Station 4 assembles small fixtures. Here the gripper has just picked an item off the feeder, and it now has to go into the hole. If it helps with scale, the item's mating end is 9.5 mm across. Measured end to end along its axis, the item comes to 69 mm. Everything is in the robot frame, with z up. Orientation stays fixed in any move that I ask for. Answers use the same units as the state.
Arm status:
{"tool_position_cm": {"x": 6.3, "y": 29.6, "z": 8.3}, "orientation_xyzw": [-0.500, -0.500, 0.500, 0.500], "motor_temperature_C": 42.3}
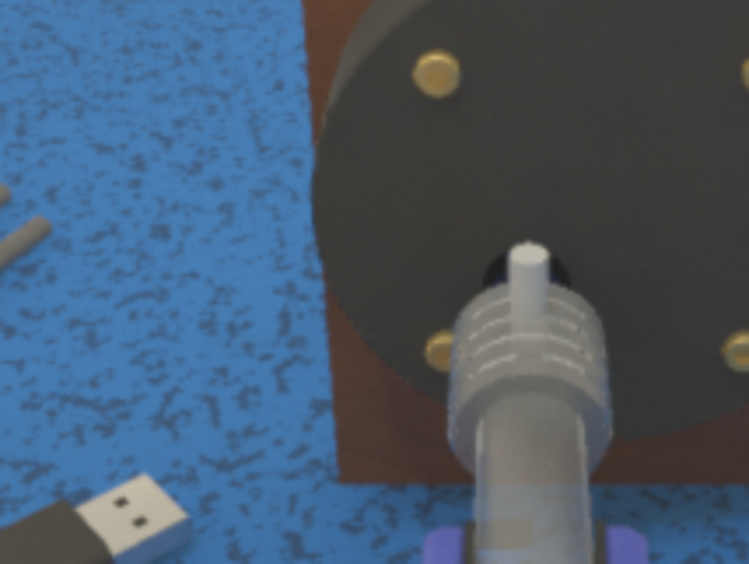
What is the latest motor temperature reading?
42.3 C
